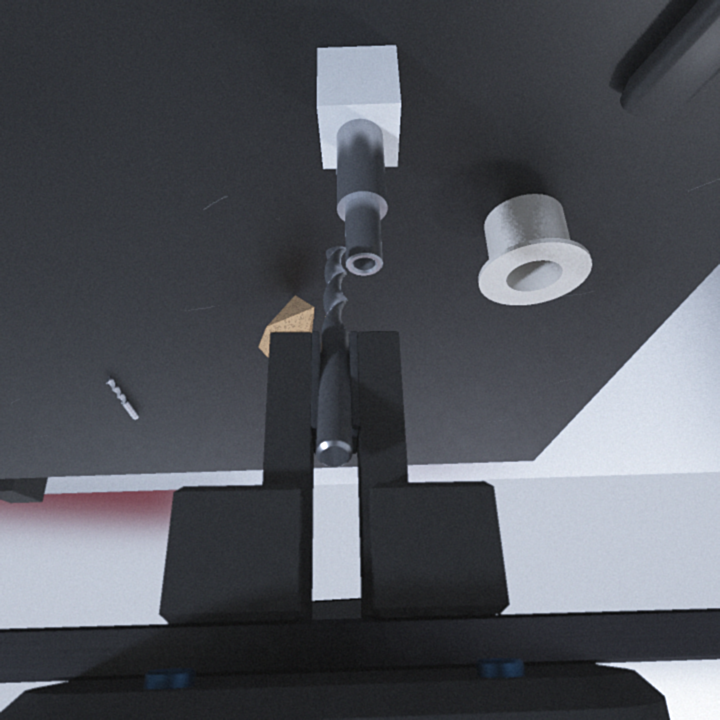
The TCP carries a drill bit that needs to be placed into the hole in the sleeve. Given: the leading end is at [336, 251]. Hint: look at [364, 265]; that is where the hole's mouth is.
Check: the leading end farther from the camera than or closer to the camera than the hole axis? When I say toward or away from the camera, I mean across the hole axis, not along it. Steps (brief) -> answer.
Leading end at [336, 251], hole at [364, 265]
Gap along the axis ≈ 0.7 mm
Pushed straight in, it lands at [336, 248]
Its miss has a component of 17.7 px closer to the camera
Scale that way ≈ 2.48 px/mm
Offset = 17.7 / 2.48 = 7.1 mm
Answer: closer
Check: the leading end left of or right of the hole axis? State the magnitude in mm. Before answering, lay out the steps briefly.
Leading end at [336, 251], hole at [364, 265]
Gap along the axis ≈ 0.7 mm
Pushed straight in, it lands at [336, 248]
Its miss has a component of 28.0 px left
Scale that way ≈ 4.11 px/mm
Offset = 28.0 / 4.11 = 6.8 mm
Answer: 6.8 mm left
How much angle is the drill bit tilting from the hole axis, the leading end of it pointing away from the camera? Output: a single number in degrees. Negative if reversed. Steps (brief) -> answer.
If it were straight, the drill bit would be seen about 53° from end-on
It's seen about 24° from end-on
Its rear end leans 53 - 24 = 29° closer to the camera, so its leading end points farther from the camera
Answer: 29
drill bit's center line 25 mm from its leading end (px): [335, 302]
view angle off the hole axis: 54 degrees
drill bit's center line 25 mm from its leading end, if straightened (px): [336, 344]
